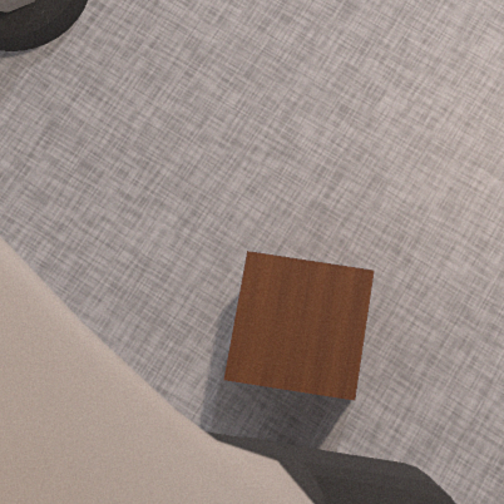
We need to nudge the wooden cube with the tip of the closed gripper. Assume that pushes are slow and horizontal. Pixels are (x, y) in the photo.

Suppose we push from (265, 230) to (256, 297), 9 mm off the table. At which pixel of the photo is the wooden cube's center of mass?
(303, 329)

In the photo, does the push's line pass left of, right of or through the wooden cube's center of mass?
Left of it

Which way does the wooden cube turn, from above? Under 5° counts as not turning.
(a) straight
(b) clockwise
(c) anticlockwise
c
